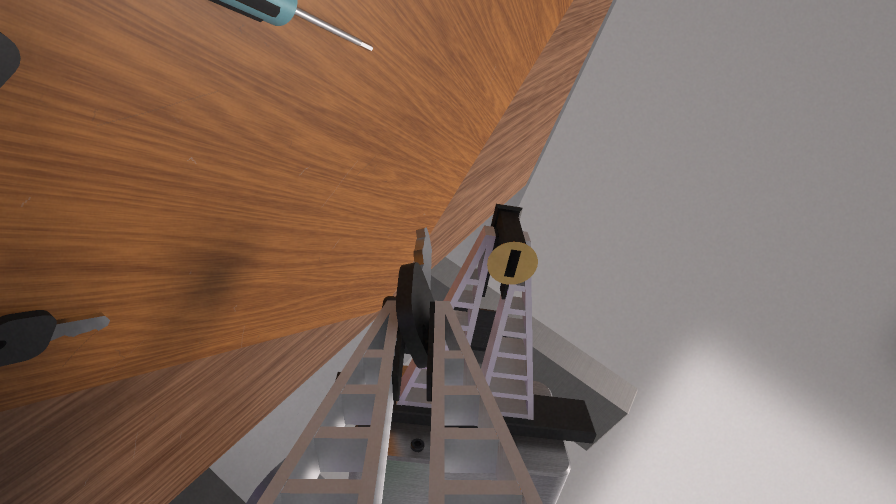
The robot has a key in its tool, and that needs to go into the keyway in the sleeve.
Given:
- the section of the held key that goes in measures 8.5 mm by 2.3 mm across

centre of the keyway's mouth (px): [512, 263]
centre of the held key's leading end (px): [423, 231]
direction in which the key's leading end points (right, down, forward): [0.00, -0.63, 0.77]
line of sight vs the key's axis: 37°
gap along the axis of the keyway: 1.4 mm
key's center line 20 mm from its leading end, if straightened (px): [420, 272]
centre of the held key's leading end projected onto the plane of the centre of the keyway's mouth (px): [423, 229]
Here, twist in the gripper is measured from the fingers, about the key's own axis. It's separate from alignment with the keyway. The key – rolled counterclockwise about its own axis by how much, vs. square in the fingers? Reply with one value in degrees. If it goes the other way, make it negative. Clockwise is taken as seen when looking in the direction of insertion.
15
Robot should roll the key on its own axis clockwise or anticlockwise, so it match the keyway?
clockwise
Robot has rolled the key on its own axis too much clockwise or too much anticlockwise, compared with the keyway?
anticlockwise
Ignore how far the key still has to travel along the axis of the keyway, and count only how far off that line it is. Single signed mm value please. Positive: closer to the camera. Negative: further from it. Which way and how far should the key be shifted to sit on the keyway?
-13.5
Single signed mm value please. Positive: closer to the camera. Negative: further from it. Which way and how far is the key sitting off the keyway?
13.5
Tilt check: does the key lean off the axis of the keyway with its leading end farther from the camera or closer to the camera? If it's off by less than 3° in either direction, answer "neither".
closer
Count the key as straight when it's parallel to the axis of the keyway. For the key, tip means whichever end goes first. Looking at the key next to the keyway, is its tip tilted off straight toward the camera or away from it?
Its tip is tilted off toward the camera.
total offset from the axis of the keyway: 27.4 mm
